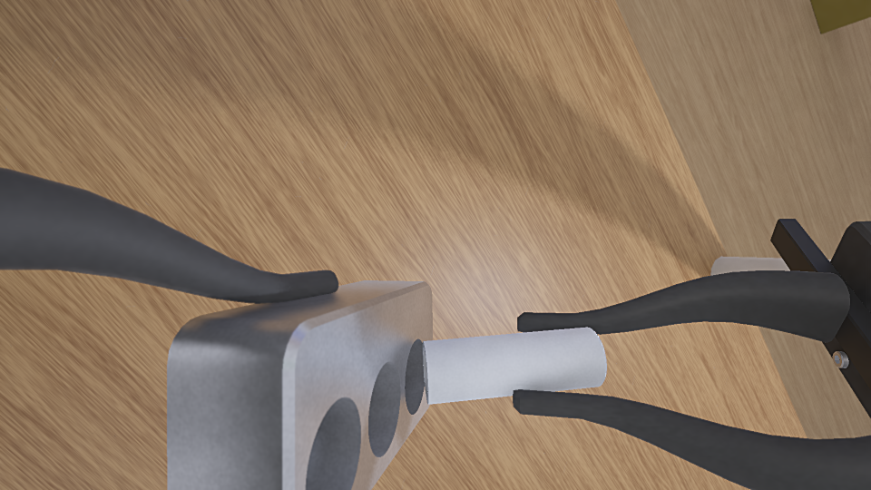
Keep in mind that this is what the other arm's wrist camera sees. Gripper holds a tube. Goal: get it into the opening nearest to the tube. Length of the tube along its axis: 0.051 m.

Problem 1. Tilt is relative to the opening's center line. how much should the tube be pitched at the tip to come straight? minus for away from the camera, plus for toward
-19°
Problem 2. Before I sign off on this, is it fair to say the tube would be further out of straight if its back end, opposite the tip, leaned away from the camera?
Yes
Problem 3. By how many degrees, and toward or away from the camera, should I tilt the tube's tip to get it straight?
19 degrees, away from the camera.
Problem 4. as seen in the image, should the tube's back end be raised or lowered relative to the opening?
it should be lowered.
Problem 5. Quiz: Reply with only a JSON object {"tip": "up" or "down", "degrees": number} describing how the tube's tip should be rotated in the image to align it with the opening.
{"tip": "up", "degrees": 9}
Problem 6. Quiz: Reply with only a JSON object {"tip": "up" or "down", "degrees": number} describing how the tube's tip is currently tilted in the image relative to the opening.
{"tip": "down", "degrees": 9}
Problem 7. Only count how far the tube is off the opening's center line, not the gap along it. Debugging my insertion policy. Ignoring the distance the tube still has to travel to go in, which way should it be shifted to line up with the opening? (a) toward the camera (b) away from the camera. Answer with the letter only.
b
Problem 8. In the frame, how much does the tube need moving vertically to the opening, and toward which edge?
1 mm, toward the bottom edge
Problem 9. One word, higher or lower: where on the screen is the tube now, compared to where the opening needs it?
higher
